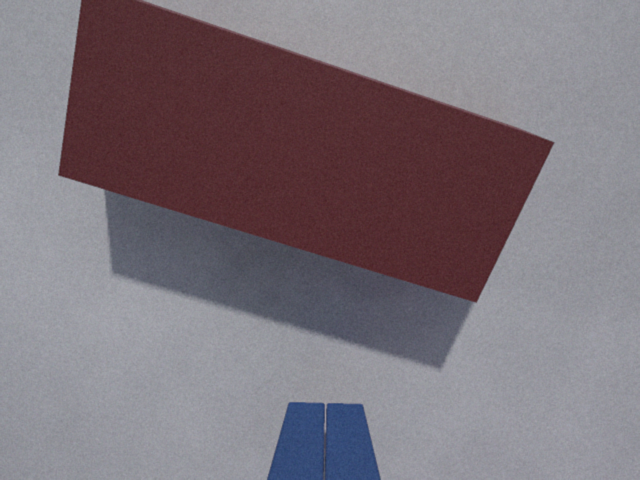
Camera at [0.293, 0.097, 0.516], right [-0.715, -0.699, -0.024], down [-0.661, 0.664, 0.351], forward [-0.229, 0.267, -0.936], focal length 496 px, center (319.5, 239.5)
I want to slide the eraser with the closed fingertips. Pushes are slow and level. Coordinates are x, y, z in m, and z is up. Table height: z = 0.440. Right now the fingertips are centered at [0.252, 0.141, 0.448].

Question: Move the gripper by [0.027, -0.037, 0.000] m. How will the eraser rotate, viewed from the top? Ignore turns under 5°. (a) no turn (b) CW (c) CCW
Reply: c
